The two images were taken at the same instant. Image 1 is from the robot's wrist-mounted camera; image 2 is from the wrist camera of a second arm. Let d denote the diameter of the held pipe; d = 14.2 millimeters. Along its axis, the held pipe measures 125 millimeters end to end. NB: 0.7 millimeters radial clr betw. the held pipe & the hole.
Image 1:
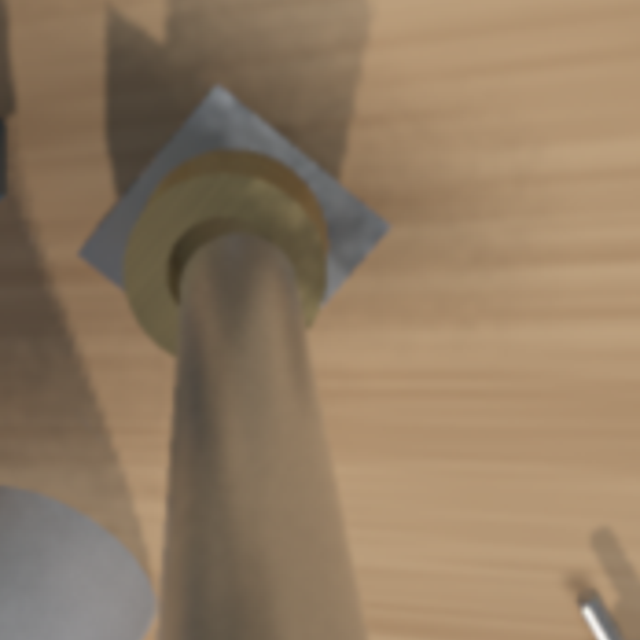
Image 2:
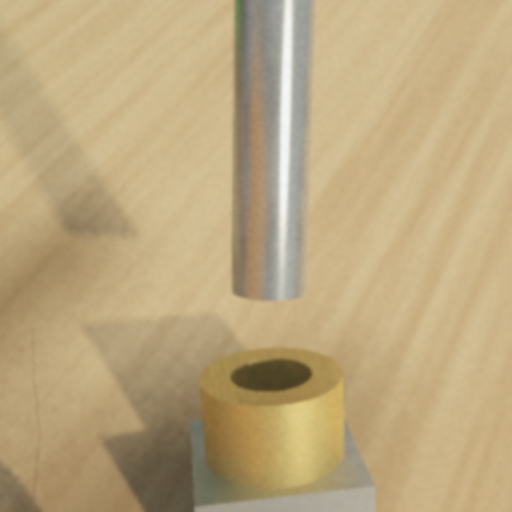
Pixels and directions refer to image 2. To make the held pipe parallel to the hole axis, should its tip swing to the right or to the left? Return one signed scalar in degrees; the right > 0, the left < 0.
4
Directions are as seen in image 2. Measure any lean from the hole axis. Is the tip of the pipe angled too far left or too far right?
Too far left
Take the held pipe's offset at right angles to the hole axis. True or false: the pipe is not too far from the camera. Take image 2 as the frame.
False
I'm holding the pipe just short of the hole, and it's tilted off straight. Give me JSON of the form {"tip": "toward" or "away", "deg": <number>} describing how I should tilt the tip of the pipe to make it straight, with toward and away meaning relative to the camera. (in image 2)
{"tip": "away", "deg": 3}
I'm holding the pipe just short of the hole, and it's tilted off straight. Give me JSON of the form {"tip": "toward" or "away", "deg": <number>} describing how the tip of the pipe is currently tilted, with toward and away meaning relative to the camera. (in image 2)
{"tip": "toward", "deg": 3}
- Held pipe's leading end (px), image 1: (238, 290)
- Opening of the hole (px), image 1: (225, 273)
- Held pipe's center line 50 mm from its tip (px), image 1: (250, 466)
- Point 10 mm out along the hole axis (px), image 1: (219, 296)
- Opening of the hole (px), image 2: (271, 374)
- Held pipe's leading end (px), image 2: (268, 291)
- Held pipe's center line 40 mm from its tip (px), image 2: (273, 71)
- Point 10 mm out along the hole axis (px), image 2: (269, 325)
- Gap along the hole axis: 15.3 mm
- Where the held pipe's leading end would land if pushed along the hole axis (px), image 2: (272, 366)
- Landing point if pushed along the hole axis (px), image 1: (246, 255)
